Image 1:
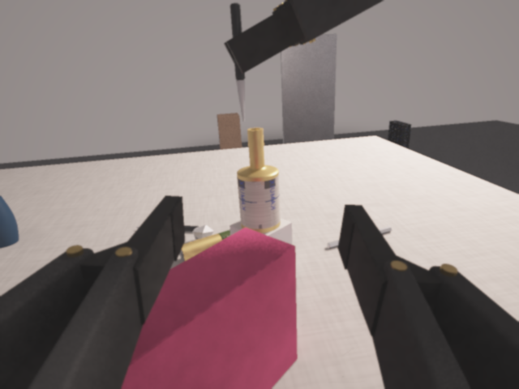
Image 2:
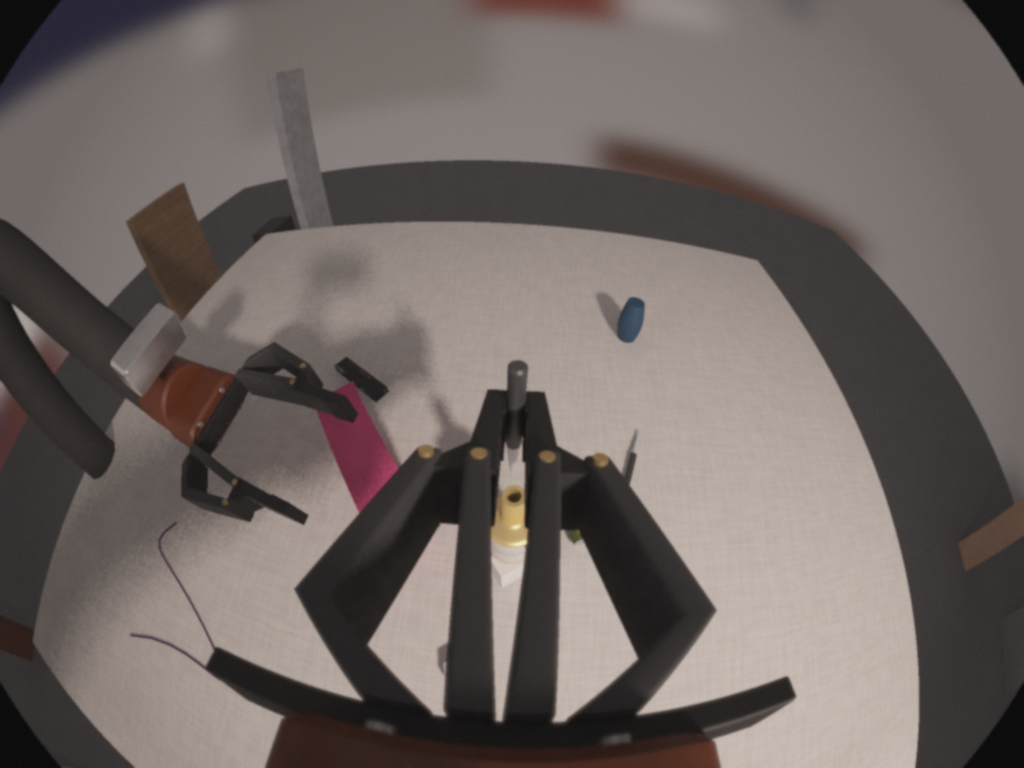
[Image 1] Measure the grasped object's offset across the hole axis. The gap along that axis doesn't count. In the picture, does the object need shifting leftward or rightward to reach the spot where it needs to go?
It needs shifting rightward.

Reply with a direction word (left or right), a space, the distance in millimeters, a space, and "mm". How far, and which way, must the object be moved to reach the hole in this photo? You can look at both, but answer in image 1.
right 9 mm

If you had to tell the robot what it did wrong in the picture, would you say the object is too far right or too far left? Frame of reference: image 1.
I'd say it's too far left.

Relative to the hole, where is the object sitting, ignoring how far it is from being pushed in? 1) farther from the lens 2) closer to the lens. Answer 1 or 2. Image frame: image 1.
2

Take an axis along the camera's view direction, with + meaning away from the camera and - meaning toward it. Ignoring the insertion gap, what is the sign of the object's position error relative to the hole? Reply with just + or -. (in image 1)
-

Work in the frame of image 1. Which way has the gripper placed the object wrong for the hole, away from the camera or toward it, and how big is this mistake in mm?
Toward the camera, 3 mm.
